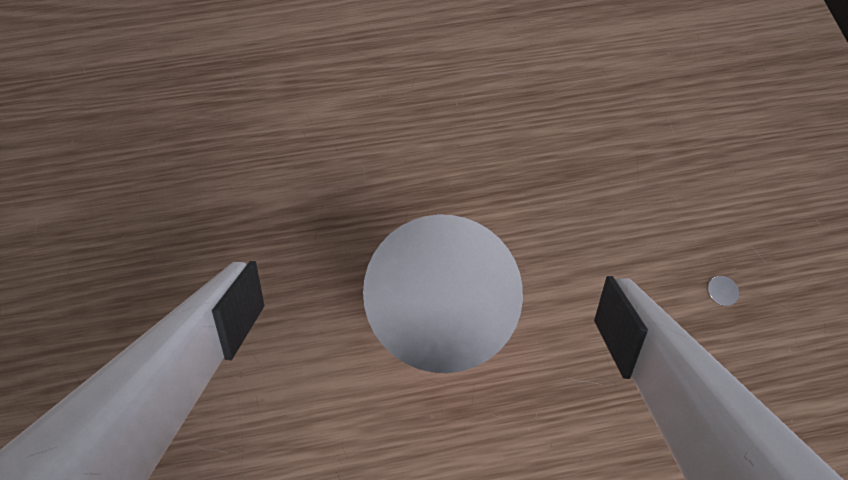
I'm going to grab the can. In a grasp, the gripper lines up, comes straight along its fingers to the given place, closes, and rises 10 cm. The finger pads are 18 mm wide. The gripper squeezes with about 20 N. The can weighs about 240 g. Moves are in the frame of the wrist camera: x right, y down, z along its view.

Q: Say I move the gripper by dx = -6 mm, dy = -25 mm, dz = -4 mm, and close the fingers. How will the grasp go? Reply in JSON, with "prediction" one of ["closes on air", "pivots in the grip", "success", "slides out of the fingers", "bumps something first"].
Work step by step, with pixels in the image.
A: Open fingertips: [236, 207] and [584, 220]
Their height above the table: 147 mm
Way in: clear.
Between the pads: nothing. They close 10 mm to the side of it.
Answer: {"prediction": "closes on air"}

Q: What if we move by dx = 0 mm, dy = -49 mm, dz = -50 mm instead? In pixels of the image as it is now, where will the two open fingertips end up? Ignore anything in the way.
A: [165, 70] and [704, 89]

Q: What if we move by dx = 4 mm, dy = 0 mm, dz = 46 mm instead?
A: [311, 272] and [563, 283]
